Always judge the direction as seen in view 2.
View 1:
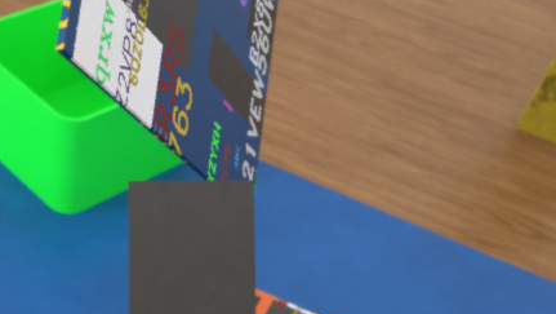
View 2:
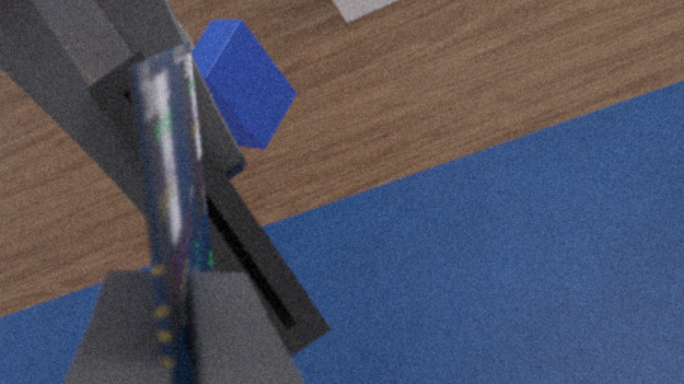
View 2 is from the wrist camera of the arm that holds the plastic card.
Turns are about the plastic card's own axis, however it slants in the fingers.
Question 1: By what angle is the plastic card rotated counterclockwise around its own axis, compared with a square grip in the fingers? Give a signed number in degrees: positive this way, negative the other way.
+8
